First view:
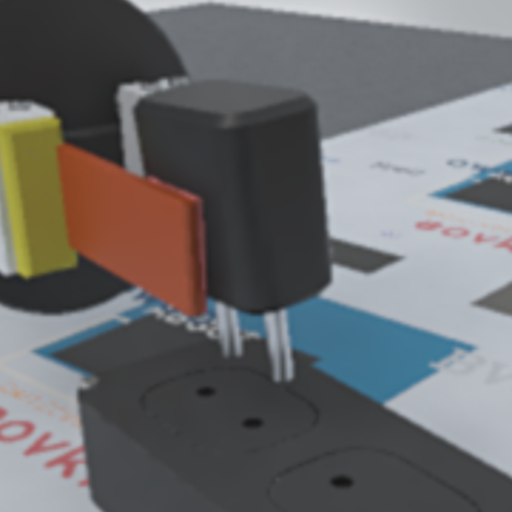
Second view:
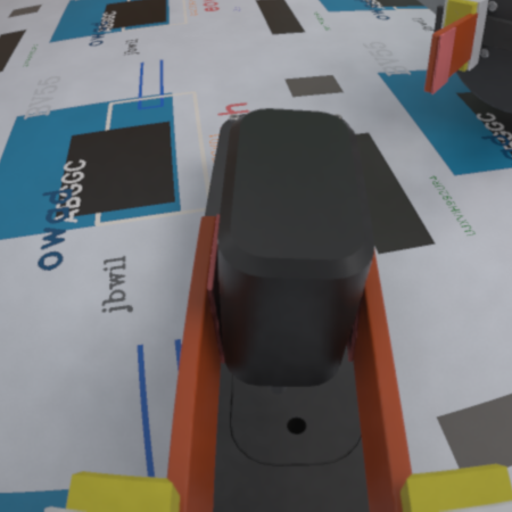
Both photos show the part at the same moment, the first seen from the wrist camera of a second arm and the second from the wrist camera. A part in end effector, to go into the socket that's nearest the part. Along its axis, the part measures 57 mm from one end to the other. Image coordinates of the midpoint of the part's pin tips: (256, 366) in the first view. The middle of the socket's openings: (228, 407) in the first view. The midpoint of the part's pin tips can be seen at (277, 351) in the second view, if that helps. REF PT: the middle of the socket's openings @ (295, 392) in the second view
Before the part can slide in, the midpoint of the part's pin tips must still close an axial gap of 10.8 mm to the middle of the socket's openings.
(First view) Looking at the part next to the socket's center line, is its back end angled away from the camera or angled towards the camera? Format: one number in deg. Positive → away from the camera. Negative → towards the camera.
1.1
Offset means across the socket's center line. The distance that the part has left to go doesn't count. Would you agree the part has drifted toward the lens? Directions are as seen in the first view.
Yes
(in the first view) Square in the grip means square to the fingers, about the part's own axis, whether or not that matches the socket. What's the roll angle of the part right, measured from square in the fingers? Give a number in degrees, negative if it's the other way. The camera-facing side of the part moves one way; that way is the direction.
0.3
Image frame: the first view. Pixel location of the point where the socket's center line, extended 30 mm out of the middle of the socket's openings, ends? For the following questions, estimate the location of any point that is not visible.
(223, 280)
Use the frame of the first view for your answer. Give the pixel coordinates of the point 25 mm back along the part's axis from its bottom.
(242, 256)
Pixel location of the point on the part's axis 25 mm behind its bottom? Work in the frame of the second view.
(283, 290)
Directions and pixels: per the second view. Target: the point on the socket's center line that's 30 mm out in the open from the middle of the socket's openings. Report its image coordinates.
(295, 320)
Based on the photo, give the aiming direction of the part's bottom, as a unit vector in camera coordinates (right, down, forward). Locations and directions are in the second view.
[-0.13, 0.71, 0.69]
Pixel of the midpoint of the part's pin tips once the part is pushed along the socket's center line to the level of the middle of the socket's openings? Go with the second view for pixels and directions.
(278, 374)
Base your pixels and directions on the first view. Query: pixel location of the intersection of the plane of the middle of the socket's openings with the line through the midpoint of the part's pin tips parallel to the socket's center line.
(257, 410)
